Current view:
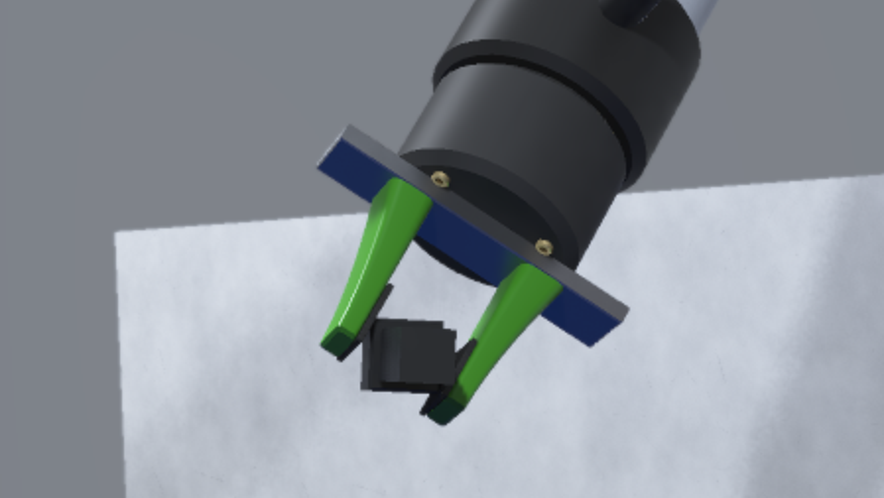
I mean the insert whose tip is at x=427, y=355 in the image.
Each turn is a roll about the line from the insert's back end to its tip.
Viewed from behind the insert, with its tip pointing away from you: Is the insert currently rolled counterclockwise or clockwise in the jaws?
Clockwise

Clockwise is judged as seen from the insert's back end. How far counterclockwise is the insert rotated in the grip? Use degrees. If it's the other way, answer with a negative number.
-30

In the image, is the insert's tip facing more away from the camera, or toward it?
Toward
